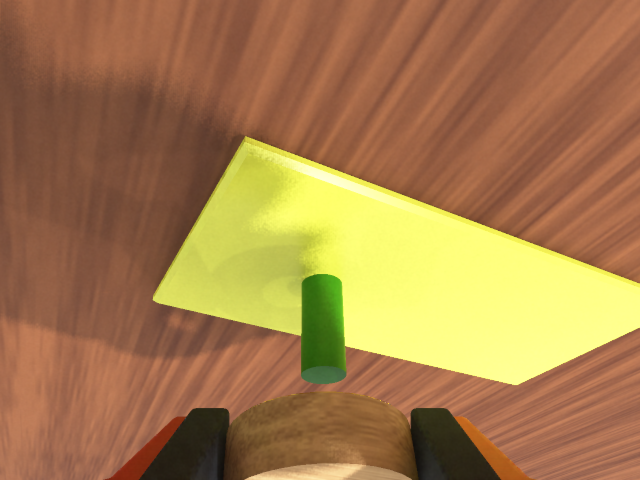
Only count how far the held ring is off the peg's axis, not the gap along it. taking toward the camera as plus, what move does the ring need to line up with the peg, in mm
+1.6 mm
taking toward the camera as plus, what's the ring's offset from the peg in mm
-1.6 mm
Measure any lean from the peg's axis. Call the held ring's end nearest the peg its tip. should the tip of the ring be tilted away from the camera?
no
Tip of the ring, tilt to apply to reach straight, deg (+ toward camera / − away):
7°
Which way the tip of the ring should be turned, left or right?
It should be turned to the right.
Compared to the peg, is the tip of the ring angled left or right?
Left.
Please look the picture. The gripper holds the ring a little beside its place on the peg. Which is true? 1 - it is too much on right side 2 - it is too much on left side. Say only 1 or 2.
2
